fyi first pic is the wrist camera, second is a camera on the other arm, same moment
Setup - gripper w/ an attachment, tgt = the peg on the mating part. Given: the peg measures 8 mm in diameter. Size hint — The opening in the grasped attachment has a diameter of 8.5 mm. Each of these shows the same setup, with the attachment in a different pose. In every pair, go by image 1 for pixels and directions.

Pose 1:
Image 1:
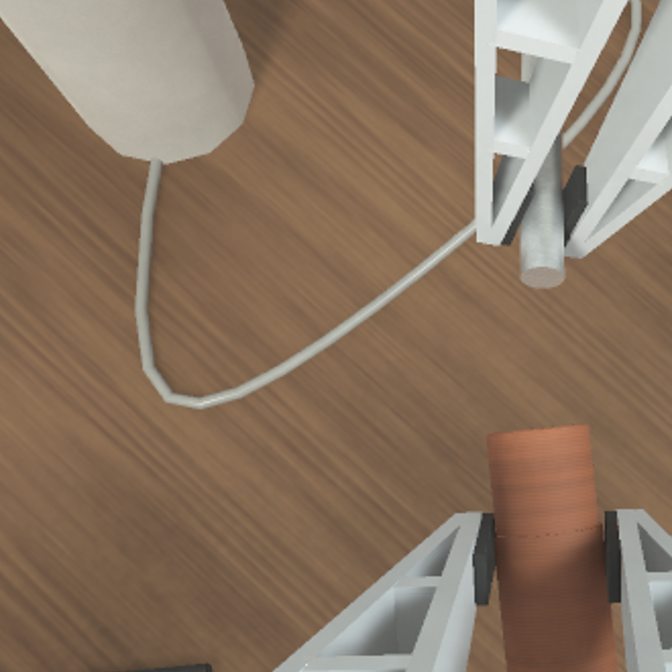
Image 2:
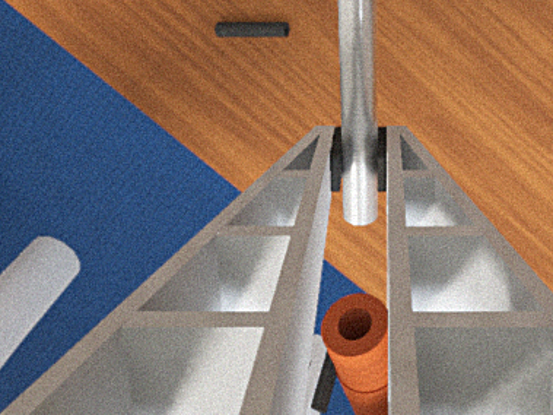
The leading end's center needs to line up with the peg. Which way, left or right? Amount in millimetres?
right, 1.0 mm
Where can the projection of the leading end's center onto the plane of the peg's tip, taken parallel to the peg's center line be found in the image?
(536, 270)

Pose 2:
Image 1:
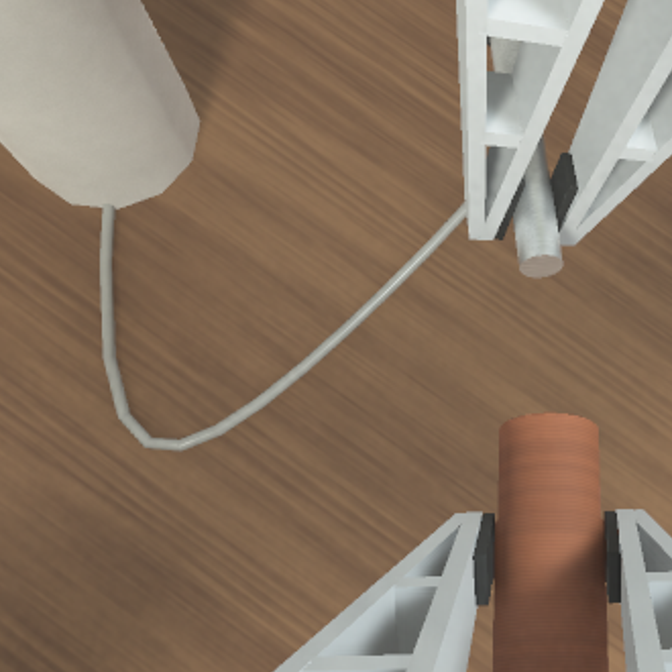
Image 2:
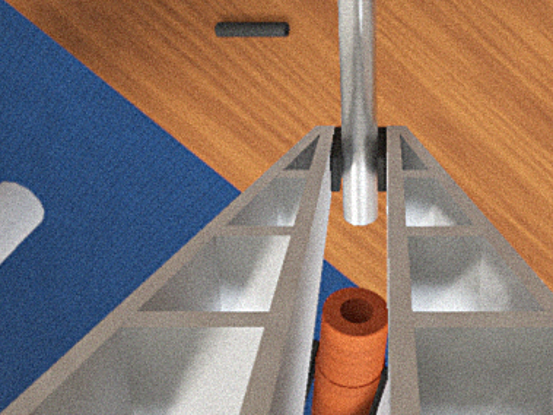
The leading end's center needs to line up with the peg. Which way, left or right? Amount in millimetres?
right, 2.5 mm
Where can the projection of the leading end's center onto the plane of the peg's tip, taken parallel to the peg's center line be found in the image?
(528, 275)

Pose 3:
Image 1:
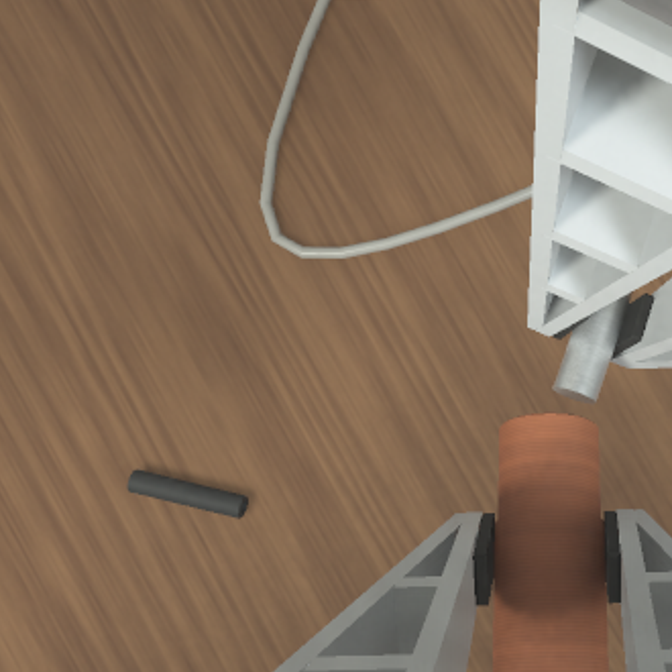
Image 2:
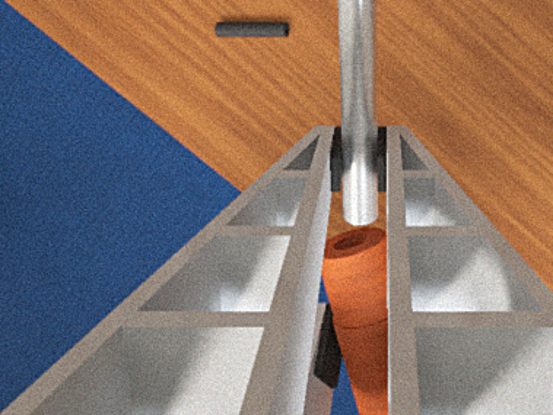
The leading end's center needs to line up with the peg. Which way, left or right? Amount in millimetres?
right, 2.3 mm
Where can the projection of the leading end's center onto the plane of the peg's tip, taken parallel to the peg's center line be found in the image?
(562, 390)

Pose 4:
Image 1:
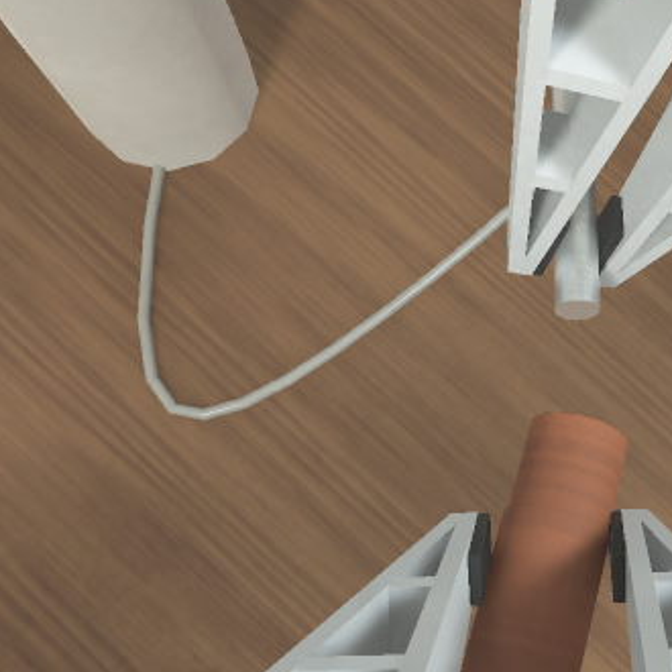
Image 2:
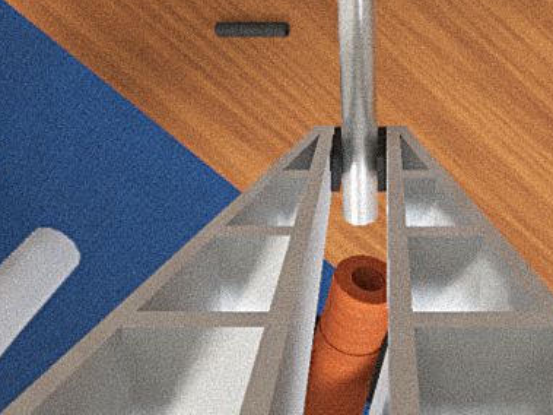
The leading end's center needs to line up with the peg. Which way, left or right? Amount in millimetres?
0.0 mm
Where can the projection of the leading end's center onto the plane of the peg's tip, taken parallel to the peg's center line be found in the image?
(577, 321)
